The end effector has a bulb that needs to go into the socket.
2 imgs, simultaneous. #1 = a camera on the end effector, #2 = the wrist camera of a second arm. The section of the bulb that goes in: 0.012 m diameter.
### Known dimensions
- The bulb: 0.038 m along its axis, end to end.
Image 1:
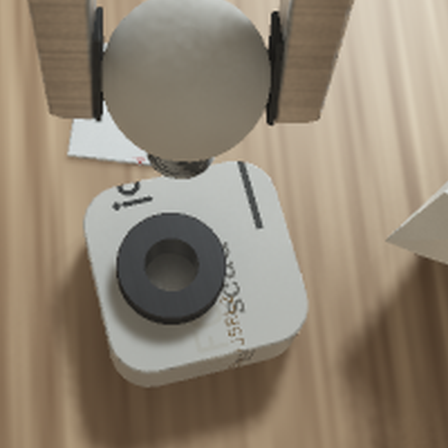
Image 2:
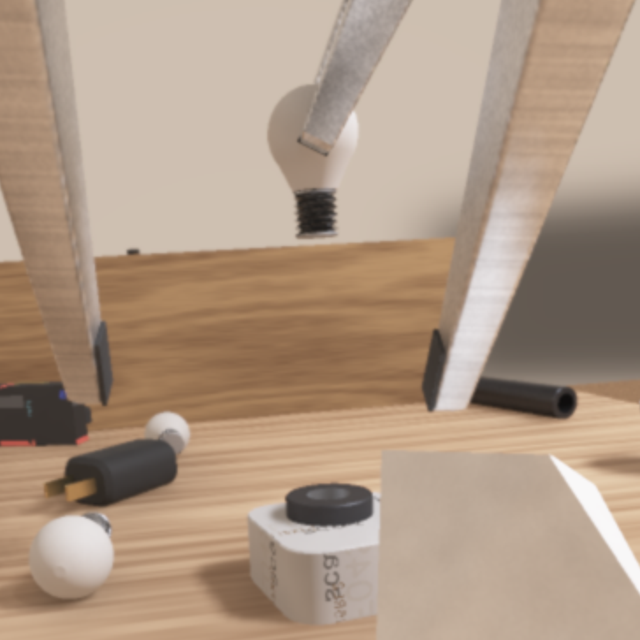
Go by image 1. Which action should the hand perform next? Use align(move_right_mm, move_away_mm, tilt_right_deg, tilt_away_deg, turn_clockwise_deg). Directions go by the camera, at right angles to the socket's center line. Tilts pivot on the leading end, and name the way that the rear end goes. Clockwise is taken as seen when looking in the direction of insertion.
align(-0.1, 0.2, 0, 0, 0)
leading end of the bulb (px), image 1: [180, 147]
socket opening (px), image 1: [171, 264]
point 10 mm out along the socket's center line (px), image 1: [172, 252]
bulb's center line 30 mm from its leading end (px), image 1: [186, 65]
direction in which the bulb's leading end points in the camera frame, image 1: [-0.02, 0.35, 0.94]
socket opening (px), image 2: [328, 493]
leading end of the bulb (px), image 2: [317, 237]
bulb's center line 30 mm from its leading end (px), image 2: [311, 119]
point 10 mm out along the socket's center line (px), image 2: [327, 460]
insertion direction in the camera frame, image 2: [0.06, 0.98, 0.20]
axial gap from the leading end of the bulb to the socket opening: 72.0 mm
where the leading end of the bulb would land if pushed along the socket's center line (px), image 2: [328, 493]
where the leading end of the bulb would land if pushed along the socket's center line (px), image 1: [171, 265]
